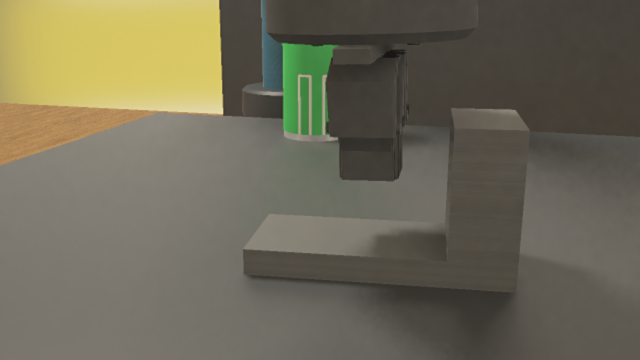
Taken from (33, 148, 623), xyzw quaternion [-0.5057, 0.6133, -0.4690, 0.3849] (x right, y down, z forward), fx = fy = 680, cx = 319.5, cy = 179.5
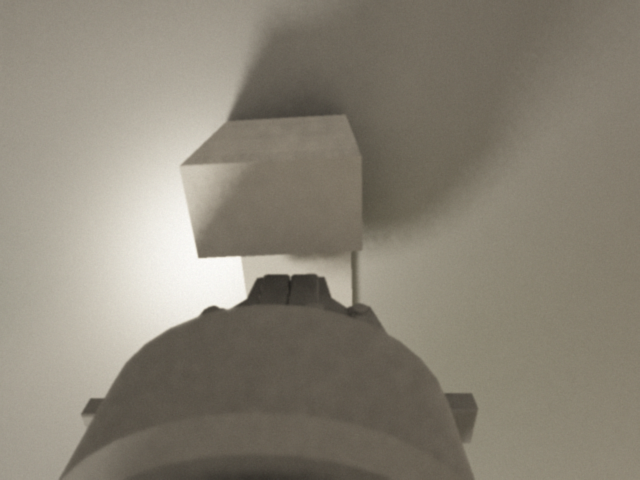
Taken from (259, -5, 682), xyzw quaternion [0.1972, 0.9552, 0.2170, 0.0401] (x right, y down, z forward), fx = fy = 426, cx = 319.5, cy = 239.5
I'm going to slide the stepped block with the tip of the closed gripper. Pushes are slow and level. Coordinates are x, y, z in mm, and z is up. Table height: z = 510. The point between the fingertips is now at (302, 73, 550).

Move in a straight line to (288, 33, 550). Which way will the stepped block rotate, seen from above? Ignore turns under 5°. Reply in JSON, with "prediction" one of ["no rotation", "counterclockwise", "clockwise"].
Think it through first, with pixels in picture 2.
The push goes from (291, 301) to (279, 193).
In picture 2, it goes mostly up.
The center of mass is at (289, 216). Projected to the push's height, it's at (286, 235).
The push's line passes through the center of mass.
Pushing up, through the center of mass, slides it with almost no turn.
Answer: {"prediction": "no rotation"}
